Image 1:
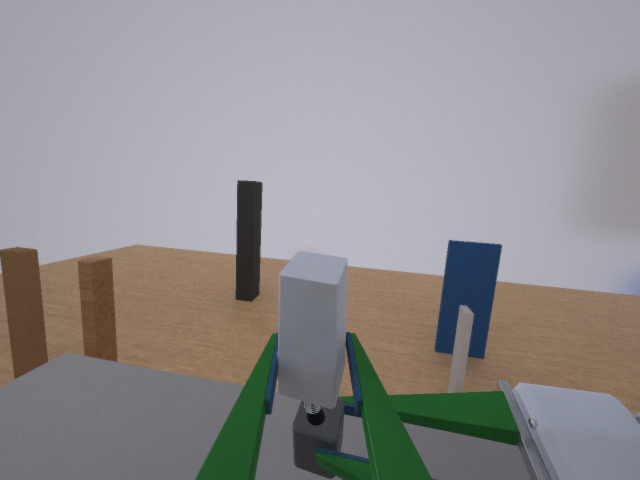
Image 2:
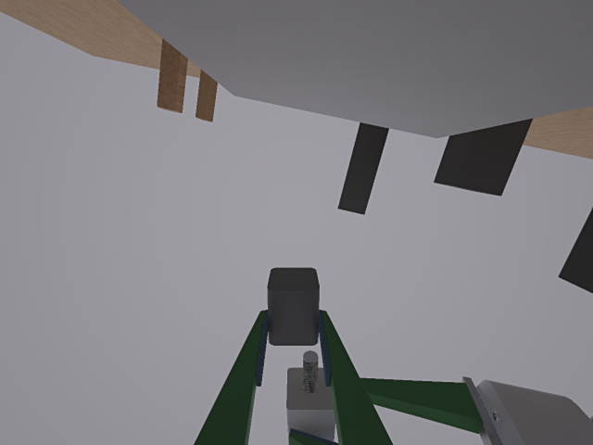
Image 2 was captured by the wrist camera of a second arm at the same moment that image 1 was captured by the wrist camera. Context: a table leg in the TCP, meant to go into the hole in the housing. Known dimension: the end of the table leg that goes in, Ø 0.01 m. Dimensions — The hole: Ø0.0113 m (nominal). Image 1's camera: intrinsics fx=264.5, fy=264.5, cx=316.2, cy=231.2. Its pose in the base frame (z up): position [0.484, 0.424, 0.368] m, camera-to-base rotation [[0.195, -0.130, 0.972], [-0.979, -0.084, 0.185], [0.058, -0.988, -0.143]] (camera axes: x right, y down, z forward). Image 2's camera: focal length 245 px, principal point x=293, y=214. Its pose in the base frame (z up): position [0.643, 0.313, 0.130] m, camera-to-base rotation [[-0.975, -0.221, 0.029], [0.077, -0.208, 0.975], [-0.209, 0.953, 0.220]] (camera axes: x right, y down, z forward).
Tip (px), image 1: x=312, y=406
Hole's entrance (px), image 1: x=316, y=415
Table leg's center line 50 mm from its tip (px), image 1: x=314, y=336
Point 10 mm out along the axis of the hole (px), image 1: x=316, y=404
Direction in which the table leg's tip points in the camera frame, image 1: [-0.02, 0.94, 0.35]
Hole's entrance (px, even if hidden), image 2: x=296, y=328
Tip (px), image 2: x=310, y=355
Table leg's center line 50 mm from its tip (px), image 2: x=309, y=419
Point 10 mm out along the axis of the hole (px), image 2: x=296, y=342
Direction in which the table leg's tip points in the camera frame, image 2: [0.00, -0.98, -0.20]
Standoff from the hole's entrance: 20 mm
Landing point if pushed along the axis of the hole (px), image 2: x=311, y=328
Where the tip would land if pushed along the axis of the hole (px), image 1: x=312, y=429
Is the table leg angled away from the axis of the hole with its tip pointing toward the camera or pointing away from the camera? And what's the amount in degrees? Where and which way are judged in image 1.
0 degrees
